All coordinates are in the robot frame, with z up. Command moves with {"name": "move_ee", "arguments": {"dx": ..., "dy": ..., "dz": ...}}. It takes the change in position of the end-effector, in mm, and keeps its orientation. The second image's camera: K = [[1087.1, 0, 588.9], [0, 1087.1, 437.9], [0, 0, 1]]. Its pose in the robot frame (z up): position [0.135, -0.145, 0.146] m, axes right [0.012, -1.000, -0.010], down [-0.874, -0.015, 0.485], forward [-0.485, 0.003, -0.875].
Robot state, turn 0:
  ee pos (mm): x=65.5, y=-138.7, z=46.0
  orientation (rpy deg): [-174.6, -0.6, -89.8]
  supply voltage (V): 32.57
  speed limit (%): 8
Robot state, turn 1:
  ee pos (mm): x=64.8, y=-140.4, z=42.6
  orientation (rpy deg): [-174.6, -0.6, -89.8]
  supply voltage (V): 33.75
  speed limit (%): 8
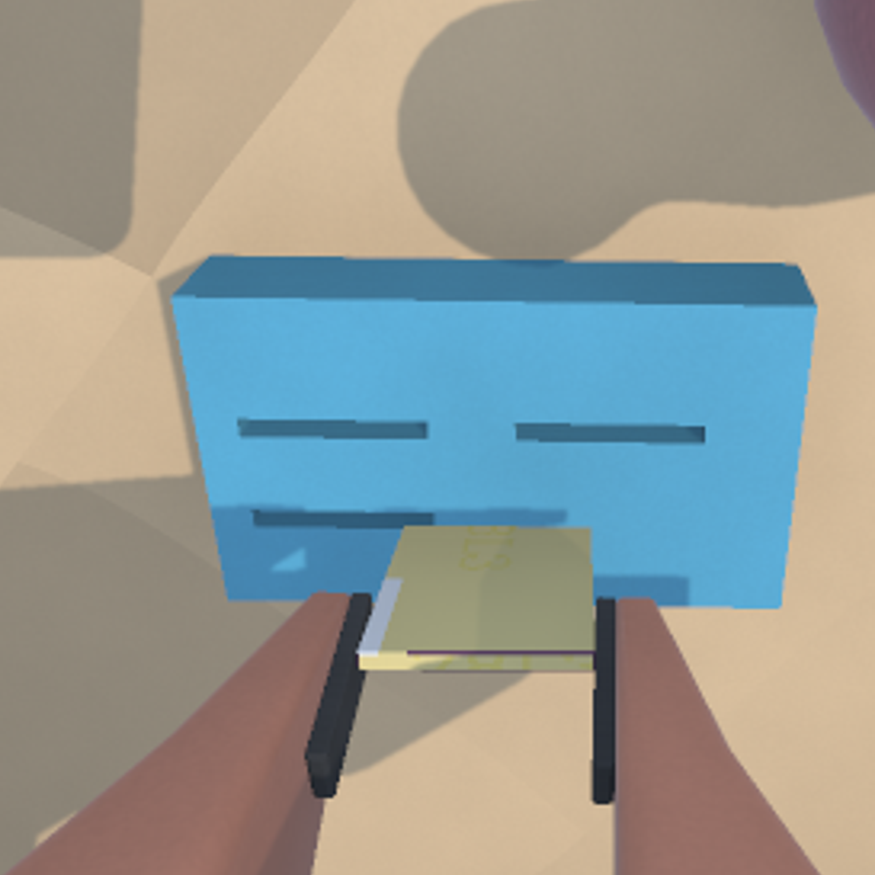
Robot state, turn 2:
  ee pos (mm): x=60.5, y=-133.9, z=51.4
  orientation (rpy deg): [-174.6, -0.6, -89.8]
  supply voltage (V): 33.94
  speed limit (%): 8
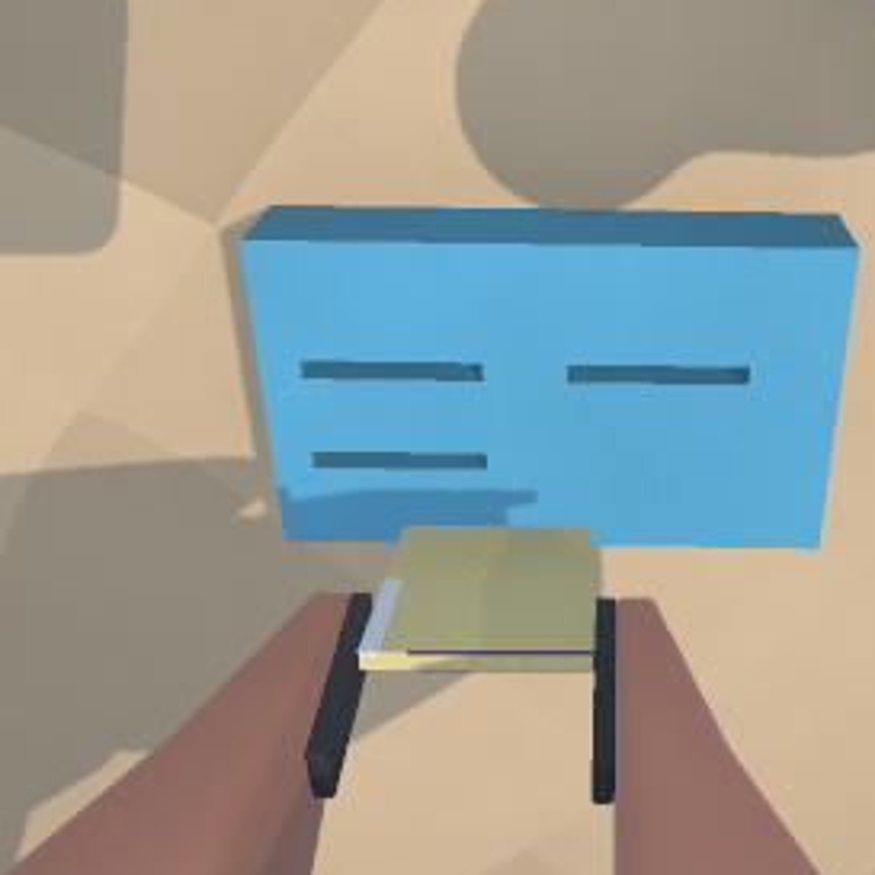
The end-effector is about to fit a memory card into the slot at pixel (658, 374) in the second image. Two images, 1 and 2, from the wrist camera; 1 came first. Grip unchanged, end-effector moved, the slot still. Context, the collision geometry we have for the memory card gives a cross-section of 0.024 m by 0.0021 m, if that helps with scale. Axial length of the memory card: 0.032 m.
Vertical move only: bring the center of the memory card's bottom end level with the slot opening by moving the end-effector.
{"name": "move_ee", "arguments": {"dx": 0.0, "dy": 0.0, "dz": -15.5}}
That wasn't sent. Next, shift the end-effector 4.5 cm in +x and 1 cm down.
{"name": "move_ee", "arguments": {"dx": 45.0, "dy": 0.0, "dz": -10.0}}
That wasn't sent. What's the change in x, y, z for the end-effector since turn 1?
x=-4.3, y=6.5, z=8.8
